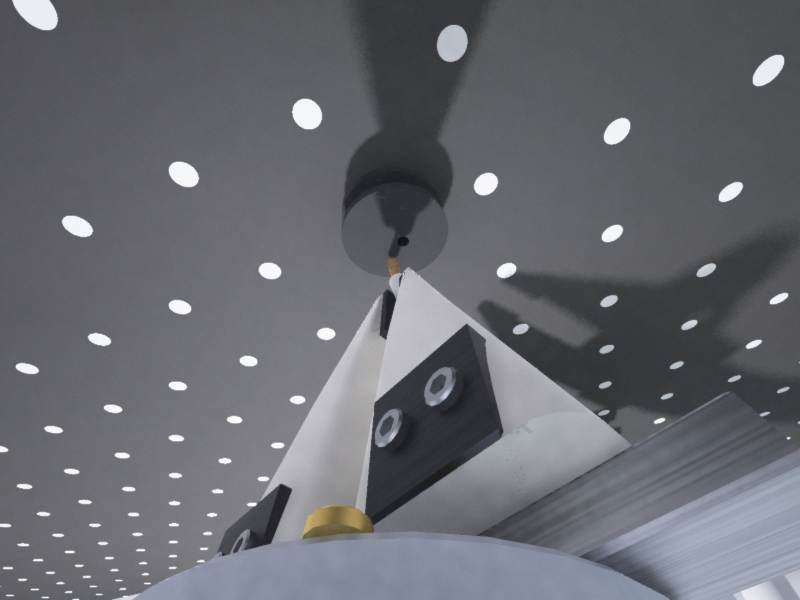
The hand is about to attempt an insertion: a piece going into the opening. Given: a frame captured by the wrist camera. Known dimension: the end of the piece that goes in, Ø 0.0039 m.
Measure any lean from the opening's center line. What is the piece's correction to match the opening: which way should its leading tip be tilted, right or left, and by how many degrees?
Right, 6 degrees

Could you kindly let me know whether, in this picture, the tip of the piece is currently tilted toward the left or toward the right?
The tip is tilted toward the left.

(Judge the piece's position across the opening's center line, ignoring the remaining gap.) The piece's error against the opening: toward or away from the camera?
Away

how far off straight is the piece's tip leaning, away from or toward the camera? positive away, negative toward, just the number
+6°

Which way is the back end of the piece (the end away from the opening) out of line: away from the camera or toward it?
Toward it

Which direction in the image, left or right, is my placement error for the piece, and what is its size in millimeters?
Left, 5 mm
